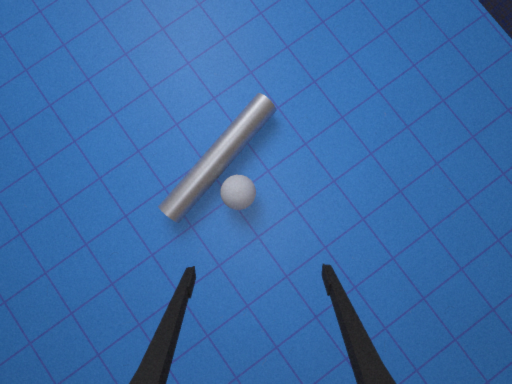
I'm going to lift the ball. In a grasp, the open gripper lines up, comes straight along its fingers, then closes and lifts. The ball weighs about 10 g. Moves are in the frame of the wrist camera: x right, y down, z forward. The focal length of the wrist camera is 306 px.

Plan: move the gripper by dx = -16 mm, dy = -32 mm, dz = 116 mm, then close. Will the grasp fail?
Yes.

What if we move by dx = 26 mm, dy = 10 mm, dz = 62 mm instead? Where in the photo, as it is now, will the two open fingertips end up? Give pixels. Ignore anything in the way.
(249, 263) and (339, 261)

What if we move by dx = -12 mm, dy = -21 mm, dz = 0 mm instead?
(172, 229) and (298, 227)

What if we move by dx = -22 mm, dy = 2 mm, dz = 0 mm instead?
(151, 276) and (277, 274)

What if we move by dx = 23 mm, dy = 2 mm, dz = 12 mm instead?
(242, 269) and (359, 266)
